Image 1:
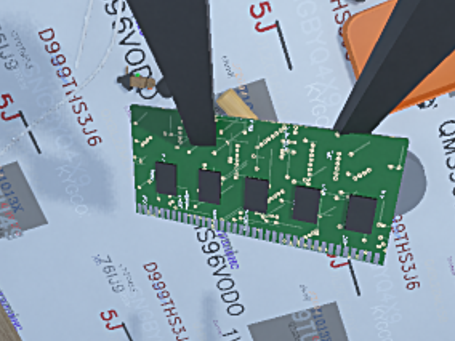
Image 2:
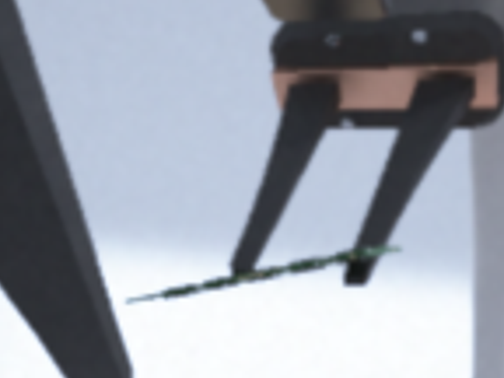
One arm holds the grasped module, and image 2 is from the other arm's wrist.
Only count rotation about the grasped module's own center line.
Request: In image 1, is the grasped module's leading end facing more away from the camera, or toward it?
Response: Away

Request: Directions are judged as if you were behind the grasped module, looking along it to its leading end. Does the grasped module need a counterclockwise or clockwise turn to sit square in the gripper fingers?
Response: Counterclockwise

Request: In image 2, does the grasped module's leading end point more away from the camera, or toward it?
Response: Toward
